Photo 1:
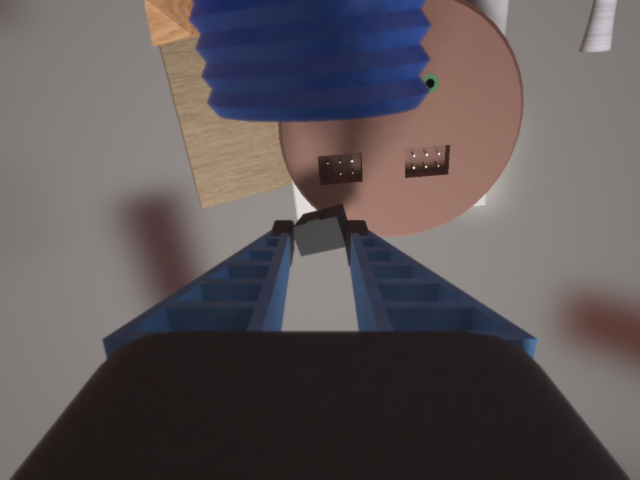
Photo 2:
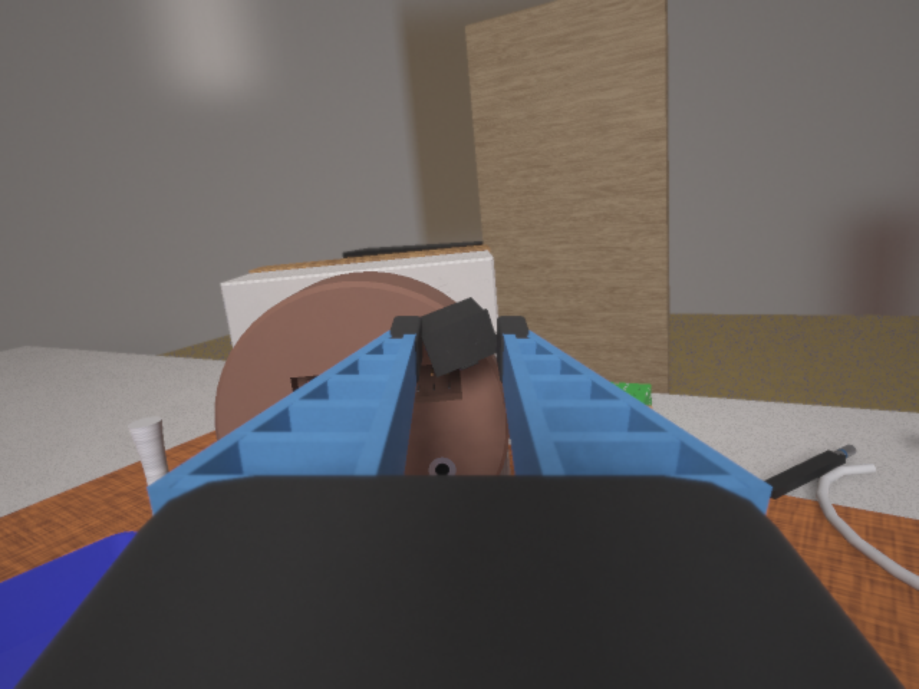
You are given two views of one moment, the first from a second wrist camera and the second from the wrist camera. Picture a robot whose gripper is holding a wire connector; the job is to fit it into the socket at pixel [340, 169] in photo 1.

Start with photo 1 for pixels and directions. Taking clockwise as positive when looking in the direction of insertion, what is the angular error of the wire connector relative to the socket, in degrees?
-14°
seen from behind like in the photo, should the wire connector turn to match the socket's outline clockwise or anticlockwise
clockwise
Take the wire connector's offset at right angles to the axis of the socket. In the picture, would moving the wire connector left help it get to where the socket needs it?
No
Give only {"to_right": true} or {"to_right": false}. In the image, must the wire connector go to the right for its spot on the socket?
{"to_right": true}
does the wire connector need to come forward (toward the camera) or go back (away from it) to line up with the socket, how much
forward, 23.7 mm
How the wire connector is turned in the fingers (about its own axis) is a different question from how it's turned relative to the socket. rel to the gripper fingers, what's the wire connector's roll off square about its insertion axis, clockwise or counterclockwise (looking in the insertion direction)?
counterclockwise
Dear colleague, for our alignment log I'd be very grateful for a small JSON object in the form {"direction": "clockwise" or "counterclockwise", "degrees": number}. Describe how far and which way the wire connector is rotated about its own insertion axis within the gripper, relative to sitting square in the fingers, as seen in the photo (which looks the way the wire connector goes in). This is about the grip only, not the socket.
{"direction": "counterclockwise", "degrees": 18}
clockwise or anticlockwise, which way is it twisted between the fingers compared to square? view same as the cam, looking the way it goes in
anticlockwise
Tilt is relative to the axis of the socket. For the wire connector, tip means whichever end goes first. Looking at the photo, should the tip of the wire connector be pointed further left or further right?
It should be pointed further left.
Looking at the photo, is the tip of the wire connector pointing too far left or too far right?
It's pointing too far right.
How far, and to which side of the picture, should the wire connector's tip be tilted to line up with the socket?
12° to the left
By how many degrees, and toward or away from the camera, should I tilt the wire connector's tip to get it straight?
6 degrees, toward the camera.
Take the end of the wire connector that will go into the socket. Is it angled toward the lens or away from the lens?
Away from the lens
